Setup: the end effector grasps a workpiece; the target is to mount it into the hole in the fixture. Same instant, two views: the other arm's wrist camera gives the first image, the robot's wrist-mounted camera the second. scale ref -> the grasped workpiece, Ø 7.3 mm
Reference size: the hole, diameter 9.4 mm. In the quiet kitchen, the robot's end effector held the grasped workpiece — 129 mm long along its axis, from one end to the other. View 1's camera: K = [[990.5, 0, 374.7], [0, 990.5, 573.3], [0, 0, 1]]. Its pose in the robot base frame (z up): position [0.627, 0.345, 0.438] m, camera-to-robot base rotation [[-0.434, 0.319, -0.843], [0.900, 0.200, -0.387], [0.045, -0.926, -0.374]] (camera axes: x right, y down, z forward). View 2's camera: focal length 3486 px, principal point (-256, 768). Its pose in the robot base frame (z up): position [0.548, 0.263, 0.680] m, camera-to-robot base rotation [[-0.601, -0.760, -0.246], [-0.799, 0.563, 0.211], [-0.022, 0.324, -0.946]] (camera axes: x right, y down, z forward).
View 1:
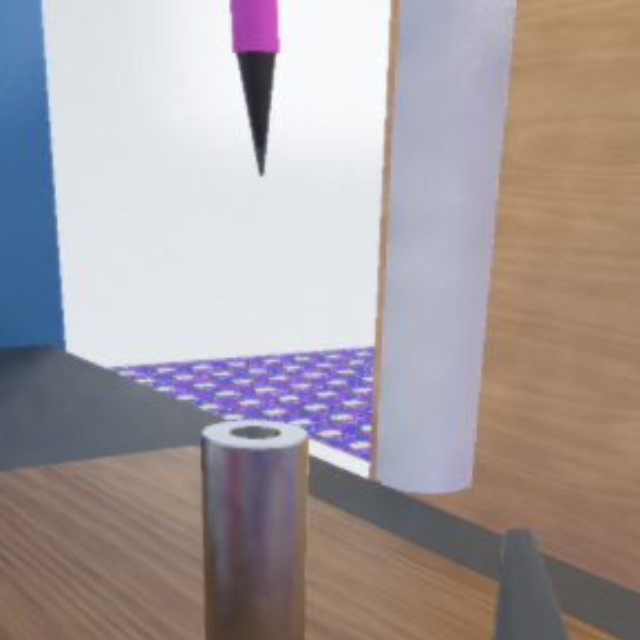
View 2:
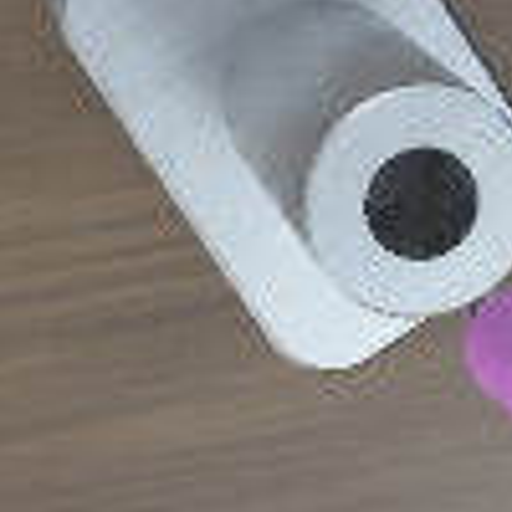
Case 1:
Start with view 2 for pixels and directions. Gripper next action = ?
Swing the workpiece's tail end 3° toward the bottom of the picture, pivoting on its leading end. Move the workpiece 3.3 mm to the right. Then push it straight in.
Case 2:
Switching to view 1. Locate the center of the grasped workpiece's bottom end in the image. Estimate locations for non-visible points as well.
(261, 176)
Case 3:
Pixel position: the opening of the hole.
(255, 432)
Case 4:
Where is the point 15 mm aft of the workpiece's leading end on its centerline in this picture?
(257, 71)
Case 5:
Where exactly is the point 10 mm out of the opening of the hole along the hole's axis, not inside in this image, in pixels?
(255, 376)
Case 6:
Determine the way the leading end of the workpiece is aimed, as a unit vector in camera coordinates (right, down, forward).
[0.00, 0.92, 0.40]
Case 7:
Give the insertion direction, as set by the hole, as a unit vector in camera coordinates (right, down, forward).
[-0.05, 0.93, 0.37]
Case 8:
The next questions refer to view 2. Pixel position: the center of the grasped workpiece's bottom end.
(473, 305)
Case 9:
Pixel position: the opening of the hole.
(421, 203)
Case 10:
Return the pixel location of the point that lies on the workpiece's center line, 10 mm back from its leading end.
(499, 326)
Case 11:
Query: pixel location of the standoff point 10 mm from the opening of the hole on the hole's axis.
(442, 225)
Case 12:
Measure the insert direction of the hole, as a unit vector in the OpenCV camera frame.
[0.02, -0.32, 0.95]
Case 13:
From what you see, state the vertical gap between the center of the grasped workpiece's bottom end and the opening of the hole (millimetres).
42.6
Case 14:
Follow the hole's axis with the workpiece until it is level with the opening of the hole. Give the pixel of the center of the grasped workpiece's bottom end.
(382, 202)
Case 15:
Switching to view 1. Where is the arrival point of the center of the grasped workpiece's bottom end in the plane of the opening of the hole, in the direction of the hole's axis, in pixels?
(261, 436)
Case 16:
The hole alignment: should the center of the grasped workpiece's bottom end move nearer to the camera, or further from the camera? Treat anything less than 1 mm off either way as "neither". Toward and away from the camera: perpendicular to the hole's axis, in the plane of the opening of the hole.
further
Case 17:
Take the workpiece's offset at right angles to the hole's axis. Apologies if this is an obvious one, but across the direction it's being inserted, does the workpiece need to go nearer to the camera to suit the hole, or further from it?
further
